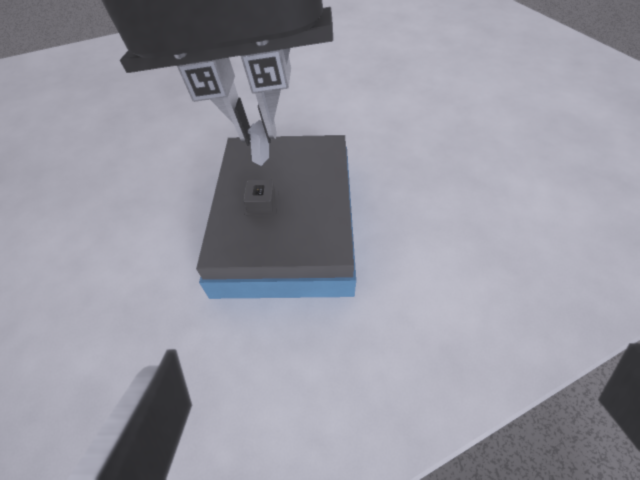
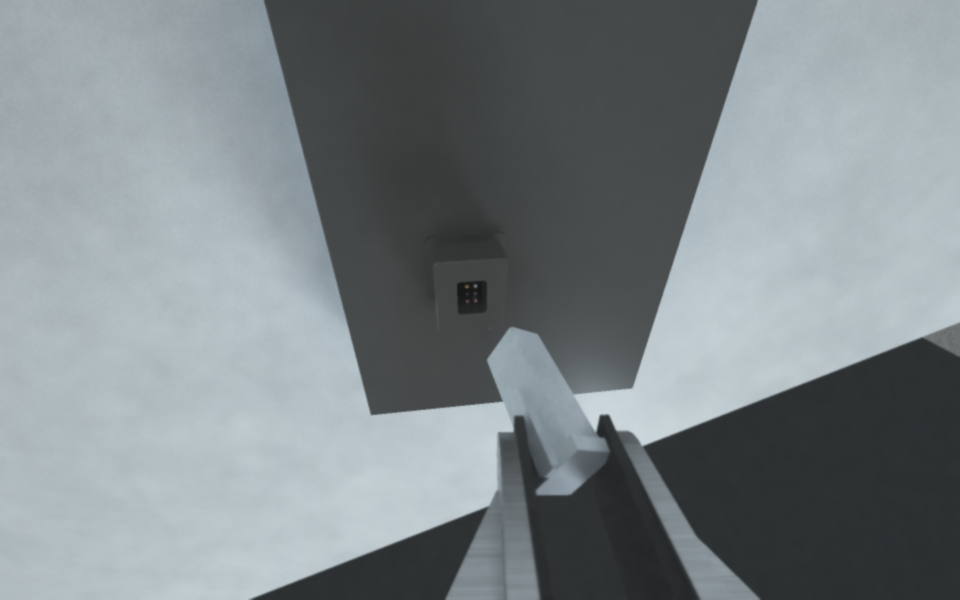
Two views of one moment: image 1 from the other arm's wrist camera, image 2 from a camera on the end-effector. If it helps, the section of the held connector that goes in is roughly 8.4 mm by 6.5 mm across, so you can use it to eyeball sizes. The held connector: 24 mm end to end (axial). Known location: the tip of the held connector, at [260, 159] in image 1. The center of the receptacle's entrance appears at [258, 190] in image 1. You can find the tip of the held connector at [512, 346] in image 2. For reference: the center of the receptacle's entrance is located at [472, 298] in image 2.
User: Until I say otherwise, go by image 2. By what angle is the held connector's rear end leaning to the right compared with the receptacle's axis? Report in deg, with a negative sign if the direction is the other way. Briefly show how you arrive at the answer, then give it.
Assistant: Leading end at [512, 346]
20 mm back along its center line: [561, 448]
If it were straight, that would be at [543, 443]
The difference has a component of 17.3 px to the right
At about 7.54 px/mm, that's 17.3 / 7.54 = 2.3 mm
Its rear end leans asin(2.3 / 20) = 7° that way, so its leading end points to the left
So: 7
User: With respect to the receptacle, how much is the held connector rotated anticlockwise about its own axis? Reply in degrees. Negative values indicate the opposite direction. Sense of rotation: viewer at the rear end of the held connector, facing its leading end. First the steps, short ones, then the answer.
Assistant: Across its leading end, its midline runs from [499, 363] to [524, 329]
Matched to the receptacle, that would run from [510, 363] to [513, 329]
So it's rolled about 29° clockwise
So: -29
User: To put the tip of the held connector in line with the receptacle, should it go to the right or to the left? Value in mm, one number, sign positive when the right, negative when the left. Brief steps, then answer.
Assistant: Leading end at [512, 346], receptacle at [472, 298]
Gap along the axis ≈ 22.3 mm
Pushed straight in, it lands at [492, 285]
Its miss has a component of 22.6 px to the right
Scale that way ≈ 4.32 px/mm
Offset = 22.6 / 4.32 = 5.2 mm
So: -5.2
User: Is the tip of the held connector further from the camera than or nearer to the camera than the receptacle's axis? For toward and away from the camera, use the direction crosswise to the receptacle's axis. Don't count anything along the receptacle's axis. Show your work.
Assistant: Image 2: leading end at [512, 346], receptacle at [472, 298]
Image 1: leading end at [260, 159], receptacle at [258, 190]
Let g be the gap along the axis, d the offset away from image 2's camera, and s the offset to the right in image 2
s ≈ 5.2 mm
In image 2 it looks 10.0 mm out along the axis: 0.53 g + 0.85 d - 0.05 s = 10.0
In image 1 it looks 17.0 mm out along the axis: 0.71 g - 0.7 d - 0.03 s = 17.0
Solving: g = 22.3 mm, d = -1.9 mm
So: Nearer
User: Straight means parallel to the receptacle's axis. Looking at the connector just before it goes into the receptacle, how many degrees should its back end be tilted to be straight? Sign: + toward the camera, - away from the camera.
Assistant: +7°
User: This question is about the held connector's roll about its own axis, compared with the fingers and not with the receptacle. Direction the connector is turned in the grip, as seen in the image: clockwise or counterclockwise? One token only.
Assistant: clockwise
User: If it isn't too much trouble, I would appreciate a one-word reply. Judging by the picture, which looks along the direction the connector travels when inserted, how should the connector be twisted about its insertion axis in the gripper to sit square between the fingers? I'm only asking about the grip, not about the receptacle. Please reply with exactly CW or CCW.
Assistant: CCW
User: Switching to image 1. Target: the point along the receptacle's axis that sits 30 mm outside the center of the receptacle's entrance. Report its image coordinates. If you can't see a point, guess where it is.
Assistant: [249, 152]
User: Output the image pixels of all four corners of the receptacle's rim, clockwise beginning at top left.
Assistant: [253, 185], [264, 185], [263, 195], [252, 195]
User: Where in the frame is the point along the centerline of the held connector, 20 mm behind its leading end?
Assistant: [259, 132]
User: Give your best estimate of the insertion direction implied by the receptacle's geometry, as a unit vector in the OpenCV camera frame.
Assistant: [0.03, 0.59, 0.81]
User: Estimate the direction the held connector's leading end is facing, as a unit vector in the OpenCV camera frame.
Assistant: [-0.11, 0.51, 0.85]
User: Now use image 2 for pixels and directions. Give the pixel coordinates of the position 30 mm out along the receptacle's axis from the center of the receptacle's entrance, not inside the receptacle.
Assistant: [492, 393]
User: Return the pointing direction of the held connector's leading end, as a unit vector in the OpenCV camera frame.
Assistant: [-0.26, -0.60, 0.76]
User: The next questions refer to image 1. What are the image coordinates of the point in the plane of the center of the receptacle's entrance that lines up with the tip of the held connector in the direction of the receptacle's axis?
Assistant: [266, 186]
